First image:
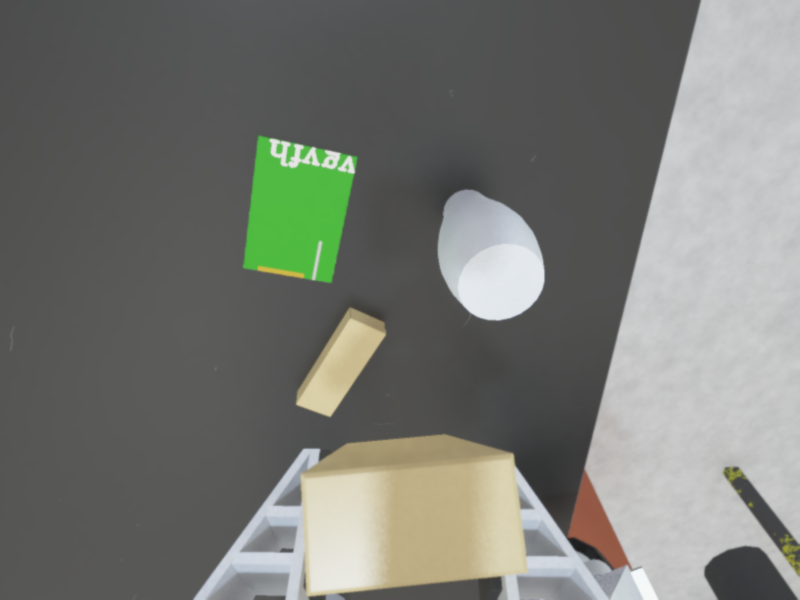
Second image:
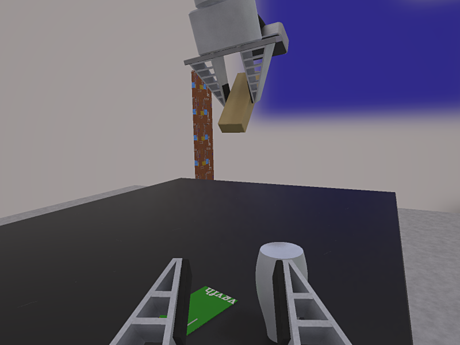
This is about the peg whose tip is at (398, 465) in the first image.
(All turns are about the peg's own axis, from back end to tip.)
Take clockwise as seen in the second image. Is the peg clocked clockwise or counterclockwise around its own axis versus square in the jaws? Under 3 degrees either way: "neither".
Clockwise
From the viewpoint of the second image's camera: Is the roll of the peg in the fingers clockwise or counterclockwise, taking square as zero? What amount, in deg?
Clockwise, 6 degrees
